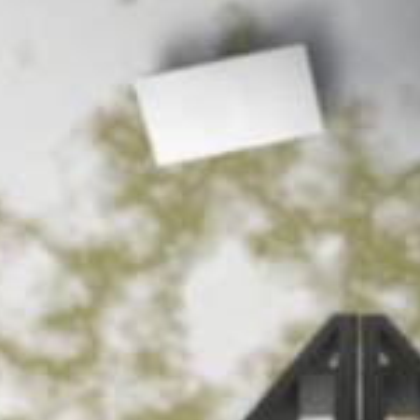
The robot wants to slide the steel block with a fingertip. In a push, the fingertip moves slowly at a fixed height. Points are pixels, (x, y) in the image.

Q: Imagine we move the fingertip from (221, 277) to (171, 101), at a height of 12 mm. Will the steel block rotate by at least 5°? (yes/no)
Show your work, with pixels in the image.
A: In the image, it goes mostly up.
The center of mass is at (235, 101).
The push's line passes left of the center of mass.
Pushing up, left of the center of mass, turns it clockwise.
Answer: yes
